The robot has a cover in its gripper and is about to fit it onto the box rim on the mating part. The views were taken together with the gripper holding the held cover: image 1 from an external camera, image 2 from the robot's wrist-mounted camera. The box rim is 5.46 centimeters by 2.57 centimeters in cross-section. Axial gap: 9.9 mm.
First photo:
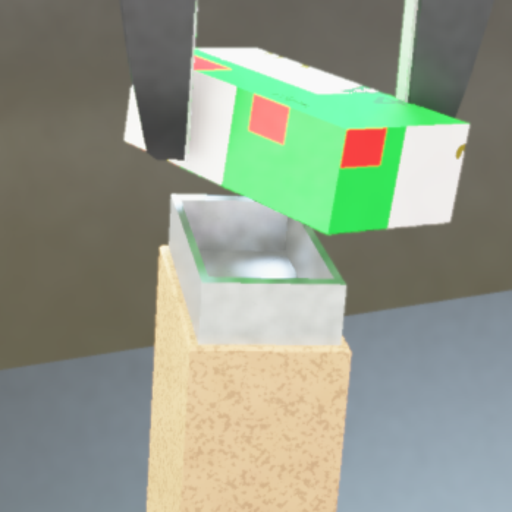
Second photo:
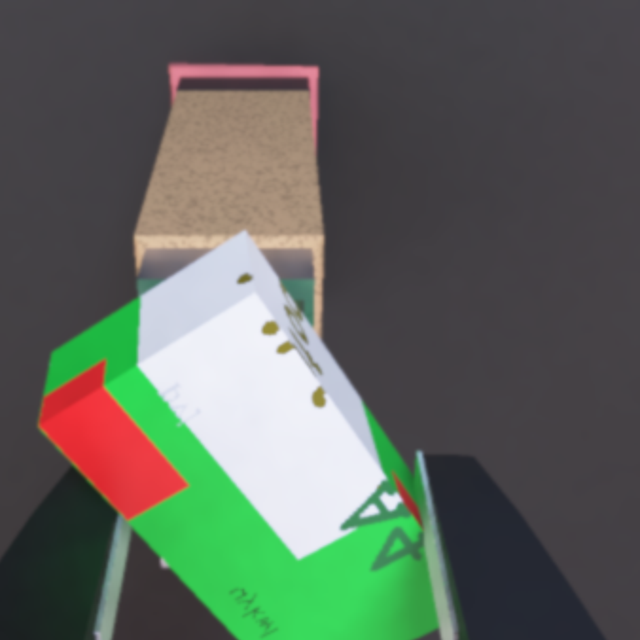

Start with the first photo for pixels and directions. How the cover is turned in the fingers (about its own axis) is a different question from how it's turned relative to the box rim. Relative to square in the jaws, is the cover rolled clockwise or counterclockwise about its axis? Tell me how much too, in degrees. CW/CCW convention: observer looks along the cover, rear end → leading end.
32° counterclockwise
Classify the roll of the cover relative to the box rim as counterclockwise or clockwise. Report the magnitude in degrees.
32° counterclockwise
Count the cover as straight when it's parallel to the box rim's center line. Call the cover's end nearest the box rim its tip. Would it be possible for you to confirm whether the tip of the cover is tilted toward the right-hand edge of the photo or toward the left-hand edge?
It is tilted toward the left-hand edge.
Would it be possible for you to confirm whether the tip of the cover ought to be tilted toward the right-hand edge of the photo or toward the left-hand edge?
It ought to be tilted toward the right-hand edge.
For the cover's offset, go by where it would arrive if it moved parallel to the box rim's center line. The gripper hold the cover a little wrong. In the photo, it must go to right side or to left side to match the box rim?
Left side
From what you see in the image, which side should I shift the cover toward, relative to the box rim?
The left
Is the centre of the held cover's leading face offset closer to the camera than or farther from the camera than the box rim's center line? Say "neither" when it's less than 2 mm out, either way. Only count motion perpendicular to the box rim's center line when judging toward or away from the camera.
Farther
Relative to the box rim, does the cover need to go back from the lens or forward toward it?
Forward toward the lens, 5.9 mm.
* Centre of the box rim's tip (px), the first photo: (251, 236)
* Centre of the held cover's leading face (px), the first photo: (281, 180)
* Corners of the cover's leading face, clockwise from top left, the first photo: (124, 141), (243, 136), (449, 222), (327, 235)
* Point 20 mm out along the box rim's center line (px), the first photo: (259, 135)
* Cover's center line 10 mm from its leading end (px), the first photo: (289, 130)
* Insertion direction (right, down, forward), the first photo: [-0.07, 0.95, 0.31]
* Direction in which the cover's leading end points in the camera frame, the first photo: [-0.15, 0.94, 0.30]
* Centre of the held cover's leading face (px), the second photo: (266, 446)
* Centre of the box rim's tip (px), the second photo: (230, 437)
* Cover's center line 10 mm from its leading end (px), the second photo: (271, 485)
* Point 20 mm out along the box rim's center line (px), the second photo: (225, 514)
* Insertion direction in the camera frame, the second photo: [0.00, -0.58, 0.82]
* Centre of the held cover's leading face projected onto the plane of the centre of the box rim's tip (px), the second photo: (266, 411)
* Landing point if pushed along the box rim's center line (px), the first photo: (277, 229)
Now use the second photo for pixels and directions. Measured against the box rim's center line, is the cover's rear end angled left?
No
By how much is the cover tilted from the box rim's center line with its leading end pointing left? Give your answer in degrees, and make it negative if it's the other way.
5
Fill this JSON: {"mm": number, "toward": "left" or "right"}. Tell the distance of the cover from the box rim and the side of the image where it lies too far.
{"mm": 5.5, "toward": "right"}
